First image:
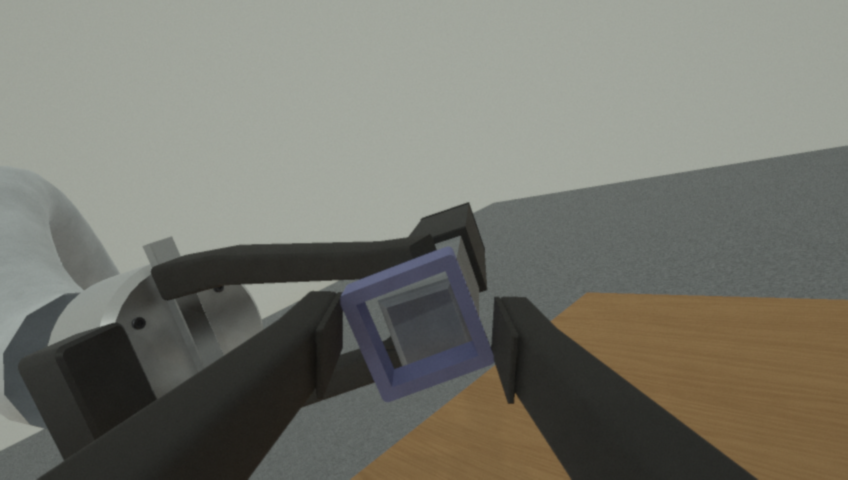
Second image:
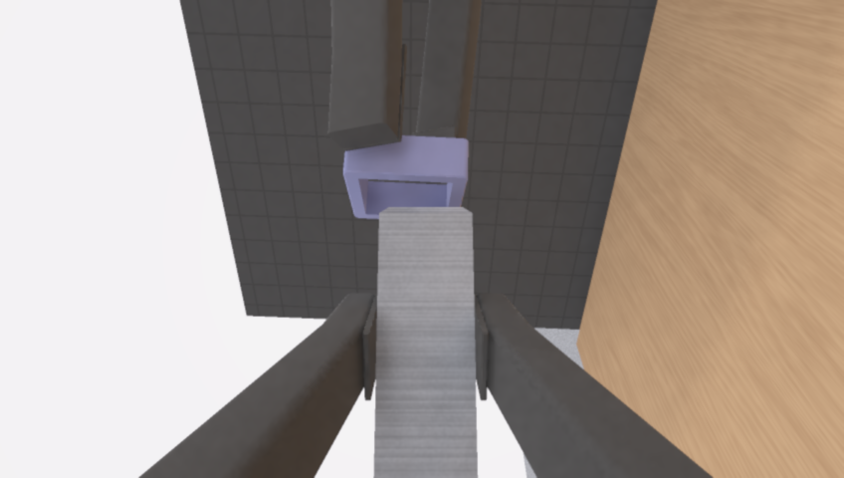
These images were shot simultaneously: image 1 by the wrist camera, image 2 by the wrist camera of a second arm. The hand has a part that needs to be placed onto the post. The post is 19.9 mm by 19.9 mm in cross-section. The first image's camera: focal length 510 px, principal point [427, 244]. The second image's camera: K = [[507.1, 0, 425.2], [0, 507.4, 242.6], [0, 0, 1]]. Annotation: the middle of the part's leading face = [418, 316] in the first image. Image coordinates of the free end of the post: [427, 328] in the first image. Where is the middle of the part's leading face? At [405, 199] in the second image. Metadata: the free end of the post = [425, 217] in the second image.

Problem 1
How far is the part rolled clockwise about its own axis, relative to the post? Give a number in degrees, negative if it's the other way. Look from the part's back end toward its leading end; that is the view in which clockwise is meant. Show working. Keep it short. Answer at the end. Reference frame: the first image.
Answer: Across its leading end, its midline runs from [366, 336] to [471, 296]
Matched to the post, that would run from [365, 334] to [472, 298]
So it's rolled about 2° counterclockwise
Answer: -2

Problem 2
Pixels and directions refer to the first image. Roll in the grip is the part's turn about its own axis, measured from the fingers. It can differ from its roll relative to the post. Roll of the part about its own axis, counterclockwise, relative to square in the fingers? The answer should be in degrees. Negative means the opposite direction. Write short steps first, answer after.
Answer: Across its leading end, its midline runs from [366, 336] to [471, 296]
Square in the fingers, that would run from [361, 314] to [475, 318]
So it's rolled about 23° counterclockwise
Answer: +23

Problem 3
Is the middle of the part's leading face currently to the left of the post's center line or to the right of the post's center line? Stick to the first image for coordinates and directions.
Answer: Left

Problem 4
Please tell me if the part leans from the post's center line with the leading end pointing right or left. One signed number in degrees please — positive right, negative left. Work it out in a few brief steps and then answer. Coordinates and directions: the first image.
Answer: Leading end at [418, 316]
10 mm back along its center line: [417, 331]
If it were straight, that would be at [413, 331]
The difference has a component of 4.6 px right
At about 4.63 px/mm, that's 4.6 / 4.63 = 1.0 mm
Its back end leans asin(1.0 / 10) = 6° that way, so its leading end points left
Answer: -6

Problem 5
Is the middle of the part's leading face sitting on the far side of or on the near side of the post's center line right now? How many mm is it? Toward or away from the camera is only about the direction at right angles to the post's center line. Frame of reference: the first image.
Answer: 3.7 mm to the near side

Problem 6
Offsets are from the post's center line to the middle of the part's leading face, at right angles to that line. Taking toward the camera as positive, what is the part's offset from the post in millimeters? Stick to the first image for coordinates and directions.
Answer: 3.7 mm
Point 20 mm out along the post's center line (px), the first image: [418, 362]
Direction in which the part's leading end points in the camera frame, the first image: [-0.01, -0.19, 0.98]
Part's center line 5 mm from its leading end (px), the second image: [406, 180]
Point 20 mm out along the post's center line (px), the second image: [425, 138]
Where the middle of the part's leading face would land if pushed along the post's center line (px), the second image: [405, 216]
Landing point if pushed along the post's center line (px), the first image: [420, 310]
